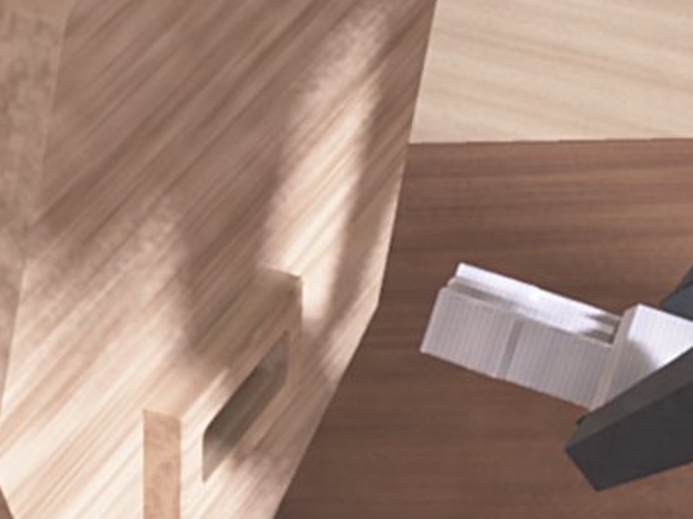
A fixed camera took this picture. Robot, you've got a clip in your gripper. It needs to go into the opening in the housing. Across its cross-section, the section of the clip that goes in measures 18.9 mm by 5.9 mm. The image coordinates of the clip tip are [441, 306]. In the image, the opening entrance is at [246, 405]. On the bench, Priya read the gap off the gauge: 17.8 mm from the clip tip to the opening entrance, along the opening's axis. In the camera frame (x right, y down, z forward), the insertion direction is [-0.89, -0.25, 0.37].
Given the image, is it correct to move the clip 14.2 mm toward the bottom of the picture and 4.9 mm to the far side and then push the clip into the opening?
No. Tilt the clip's tail end 3° toward the top of the picture and 13° to the near side, pivoting on its tip. Twist it 25° counterclockwise, as seen from its tail end. Then make that move, and guide it straight in.
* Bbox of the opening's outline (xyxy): [201, 325, 289, 488]
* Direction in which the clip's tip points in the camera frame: [-0.93, -0.32, 0.15]
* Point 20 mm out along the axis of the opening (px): [436, 461]
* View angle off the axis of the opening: 70°
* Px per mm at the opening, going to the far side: 3.5
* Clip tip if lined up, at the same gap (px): [414, 454]
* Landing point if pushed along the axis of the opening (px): [269, 259]
